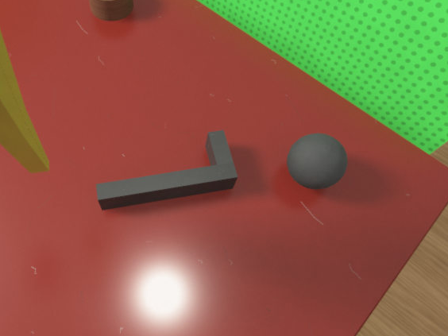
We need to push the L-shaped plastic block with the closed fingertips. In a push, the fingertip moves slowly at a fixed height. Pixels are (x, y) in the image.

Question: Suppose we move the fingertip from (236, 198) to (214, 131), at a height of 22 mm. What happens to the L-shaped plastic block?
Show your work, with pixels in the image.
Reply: In the image, it goes mostly up.
The center of mass is at (178, 178).
The push's line passes right of the center of mass.
Pushing up, right of the center of mass, turns it counterclockwise.
Answer: It slides, and turns counterclockwise by about 40° (seen from above).
